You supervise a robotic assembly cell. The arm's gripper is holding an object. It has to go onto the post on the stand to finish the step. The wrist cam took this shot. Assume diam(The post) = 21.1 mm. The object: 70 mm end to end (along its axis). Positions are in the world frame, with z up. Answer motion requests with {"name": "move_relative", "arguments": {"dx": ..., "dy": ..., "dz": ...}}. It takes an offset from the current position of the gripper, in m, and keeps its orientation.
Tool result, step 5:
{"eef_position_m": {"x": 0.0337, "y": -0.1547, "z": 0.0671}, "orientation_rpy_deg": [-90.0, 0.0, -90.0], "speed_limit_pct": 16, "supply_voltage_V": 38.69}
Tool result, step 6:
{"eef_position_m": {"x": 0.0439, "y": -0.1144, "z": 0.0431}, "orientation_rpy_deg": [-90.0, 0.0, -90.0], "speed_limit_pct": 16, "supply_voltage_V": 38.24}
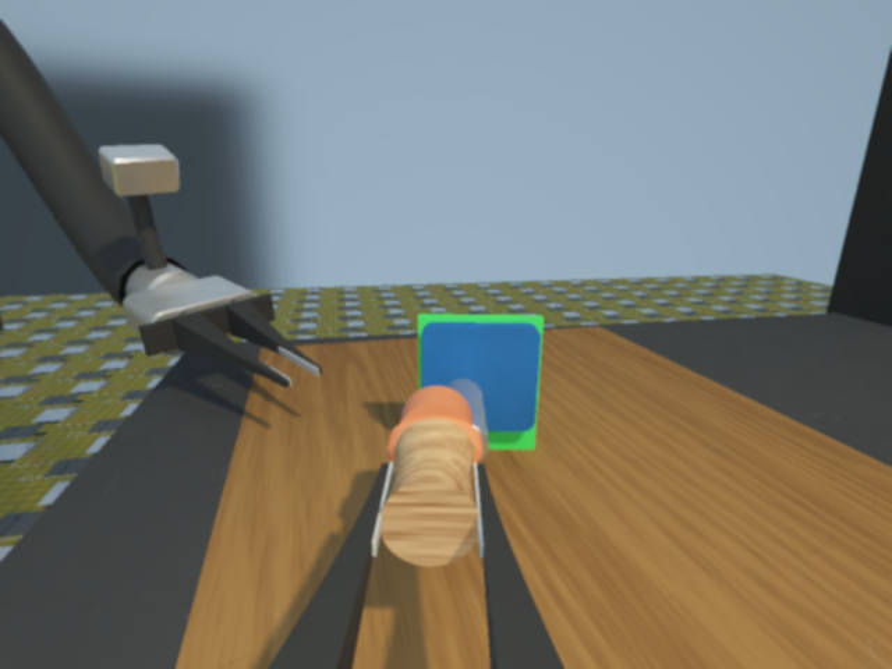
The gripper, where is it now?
{"x": 0.0439, "y": -0.1144, "z": 0.0431}
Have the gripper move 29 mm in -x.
{"name": "move_relative", "arguments": {"dx": -0.0290, "dy": 0.0000, "dz": 0.0000}}
